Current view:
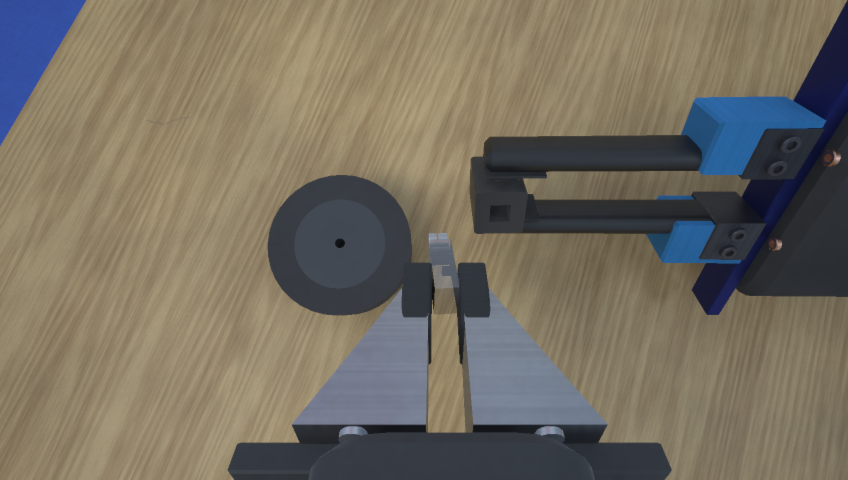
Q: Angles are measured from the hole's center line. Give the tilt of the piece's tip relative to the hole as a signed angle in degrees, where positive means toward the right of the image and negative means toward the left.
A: -5°
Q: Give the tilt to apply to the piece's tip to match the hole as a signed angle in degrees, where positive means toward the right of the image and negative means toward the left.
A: +5°
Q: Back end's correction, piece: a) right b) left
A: b
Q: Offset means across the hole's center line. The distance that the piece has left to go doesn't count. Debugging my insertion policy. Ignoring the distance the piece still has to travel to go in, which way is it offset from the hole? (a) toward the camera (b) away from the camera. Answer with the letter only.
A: b
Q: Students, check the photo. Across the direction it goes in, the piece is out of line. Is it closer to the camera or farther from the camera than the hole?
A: Farther
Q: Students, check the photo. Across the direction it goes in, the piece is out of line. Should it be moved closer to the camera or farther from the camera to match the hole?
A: Closer
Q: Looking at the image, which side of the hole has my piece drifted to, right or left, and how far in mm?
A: Left, 21.7 mm
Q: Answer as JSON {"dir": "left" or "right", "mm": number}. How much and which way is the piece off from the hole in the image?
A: {"dir": "left", "mm": 21.7}
